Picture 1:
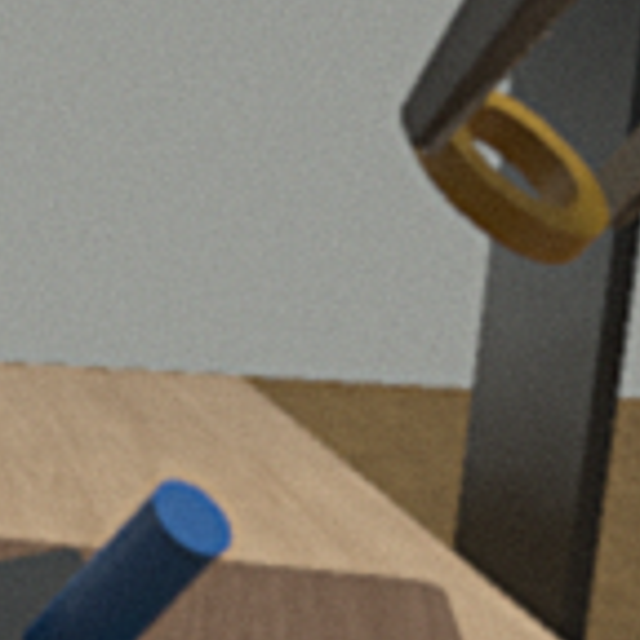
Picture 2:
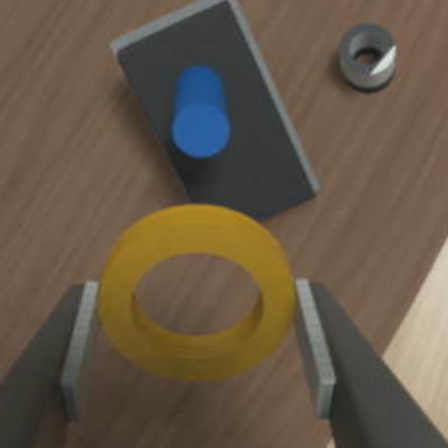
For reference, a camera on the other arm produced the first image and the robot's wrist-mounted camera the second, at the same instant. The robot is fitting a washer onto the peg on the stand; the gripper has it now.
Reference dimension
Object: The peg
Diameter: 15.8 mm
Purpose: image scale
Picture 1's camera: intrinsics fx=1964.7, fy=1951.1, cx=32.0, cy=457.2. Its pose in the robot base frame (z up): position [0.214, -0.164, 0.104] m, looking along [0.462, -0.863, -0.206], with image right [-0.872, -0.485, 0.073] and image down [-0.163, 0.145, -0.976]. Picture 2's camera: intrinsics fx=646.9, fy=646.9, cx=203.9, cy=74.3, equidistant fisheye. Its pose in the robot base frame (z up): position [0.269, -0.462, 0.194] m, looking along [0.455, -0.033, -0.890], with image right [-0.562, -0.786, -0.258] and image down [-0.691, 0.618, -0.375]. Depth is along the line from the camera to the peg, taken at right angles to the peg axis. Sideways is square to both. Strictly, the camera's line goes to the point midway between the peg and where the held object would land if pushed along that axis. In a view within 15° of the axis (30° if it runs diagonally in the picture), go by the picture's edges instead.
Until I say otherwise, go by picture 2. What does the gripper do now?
It's lined up and straight, so push it straight on.

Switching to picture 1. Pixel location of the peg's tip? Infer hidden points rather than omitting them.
(193, 516)

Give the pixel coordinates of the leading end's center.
(493, 186)

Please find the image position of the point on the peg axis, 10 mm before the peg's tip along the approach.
(228, 480)

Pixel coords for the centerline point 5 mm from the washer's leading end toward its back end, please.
(516, 161)

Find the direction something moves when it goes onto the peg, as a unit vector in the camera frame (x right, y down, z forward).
[-0.52, 0.62, 0.60]

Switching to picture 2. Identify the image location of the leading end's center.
(196, 287)

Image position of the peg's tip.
(201, 130)

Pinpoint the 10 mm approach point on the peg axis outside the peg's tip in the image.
(201, 143)

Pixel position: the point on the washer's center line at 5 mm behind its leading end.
(197, 304)

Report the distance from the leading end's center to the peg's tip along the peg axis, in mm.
78

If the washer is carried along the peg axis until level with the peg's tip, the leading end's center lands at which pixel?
(194, 129)

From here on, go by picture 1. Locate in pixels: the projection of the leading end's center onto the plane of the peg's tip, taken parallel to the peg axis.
(184, 512)

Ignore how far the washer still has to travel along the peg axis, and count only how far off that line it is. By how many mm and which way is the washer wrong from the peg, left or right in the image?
1 mm left

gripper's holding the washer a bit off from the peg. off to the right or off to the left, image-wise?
to the left

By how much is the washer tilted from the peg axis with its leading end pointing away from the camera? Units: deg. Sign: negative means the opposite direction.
0
